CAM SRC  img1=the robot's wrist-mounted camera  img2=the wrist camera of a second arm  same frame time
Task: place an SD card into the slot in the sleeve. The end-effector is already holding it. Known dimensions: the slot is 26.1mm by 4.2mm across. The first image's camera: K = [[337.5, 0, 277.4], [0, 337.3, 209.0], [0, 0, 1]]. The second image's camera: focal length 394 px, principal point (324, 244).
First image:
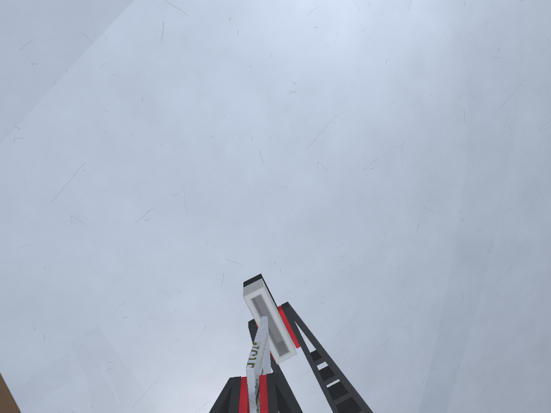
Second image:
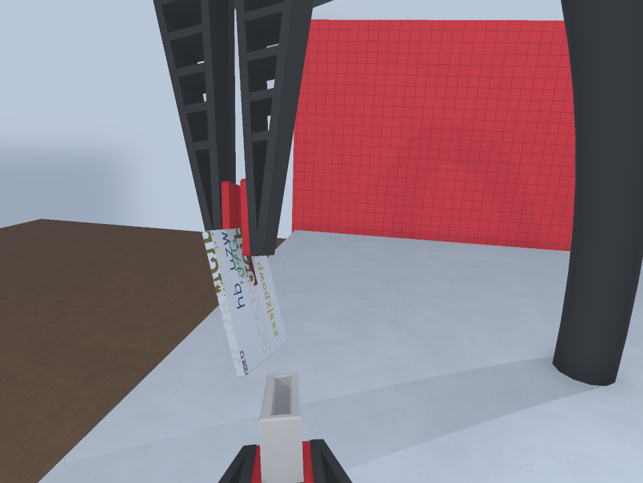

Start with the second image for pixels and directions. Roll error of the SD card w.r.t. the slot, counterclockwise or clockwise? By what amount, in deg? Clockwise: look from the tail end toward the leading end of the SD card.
22° clockwise
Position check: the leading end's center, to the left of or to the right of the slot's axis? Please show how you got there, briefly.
Leading end at (265, 357), slot at (281, 392)
Gap along the axis ≈ 9.6 mm
Pushed straight in, it lands at (266, 397)
Its miss has a component of 14.9 px left
Scale that way ≈ 4.1 px/mm
Offset = 14.9 / 4.1 = 3.6 mm
So: left
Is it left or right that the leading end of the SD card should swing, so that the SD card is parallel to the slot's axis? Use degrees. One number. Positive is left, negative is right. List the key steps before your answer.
Leading end at (265, 357)
30 mm back along its center line: (235, 237)
If it were straight, that would be at (260, 233)
The difference has a component of 24.5 px left
At about 4.19 px/mm, that's 24.5 / 4.19 = 5.8 mm
Its tail end leans asin(5.8 / 30) = 11° that way, so its leading end points right
So: 11
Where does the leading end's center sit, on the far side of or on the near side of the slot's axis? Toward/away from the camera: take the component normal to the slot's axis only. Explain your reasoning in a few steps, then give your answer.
The second image: leading end at (265, 357), slot at (281, 392)
The first image: leading end at (266, 347), slot at (270, 326)
Let g be the gap along the axis, d the offset away from the second image's camera, and s the offset to the right in the second image
s ≈ -3.6 mm
In the second image it looks 8.2 mm out along the axis: 0.94 g + 0.34 d + 0.01 s = 8.2
In the first image it looks 6.9 mm out along the axis: 0.37 g - 0.88 d - 0.3 s = 6.9
Solving: g = 9.7 mm, d = -2.5 mm
So: near side
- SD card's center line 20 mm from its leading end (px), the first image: (259, 381)
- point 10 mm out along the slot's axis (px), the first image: (272, 336)
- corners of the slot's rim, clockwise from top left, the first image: (251, 299), (260, 294), (289, 352), (279, 357)
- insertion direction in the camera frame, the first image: [-0.09, -0.04, 0.99]
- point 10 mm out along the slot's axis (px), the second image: (279, 352)
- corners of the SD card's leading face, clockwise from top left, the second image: (237, 377), (280, 342), (287, 341), (245, 376)
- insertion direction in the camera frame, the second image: [0.04, 1.00, -0.01]
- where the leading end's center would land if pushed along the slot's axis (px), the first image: (265, 336)
